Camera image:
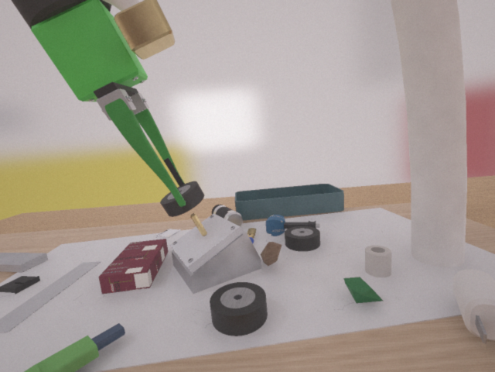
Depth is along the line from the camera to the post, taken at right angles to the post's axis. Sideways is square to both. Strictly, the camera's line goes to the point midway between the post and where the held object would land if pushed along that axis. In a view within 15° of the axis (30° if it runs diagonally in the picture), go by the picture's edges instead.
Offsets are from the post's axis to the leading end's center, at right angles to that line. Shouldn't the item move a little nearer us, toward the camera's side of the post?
Yes
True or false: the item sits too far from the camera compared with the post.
True
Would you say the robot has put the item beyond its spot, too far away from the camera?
Yes
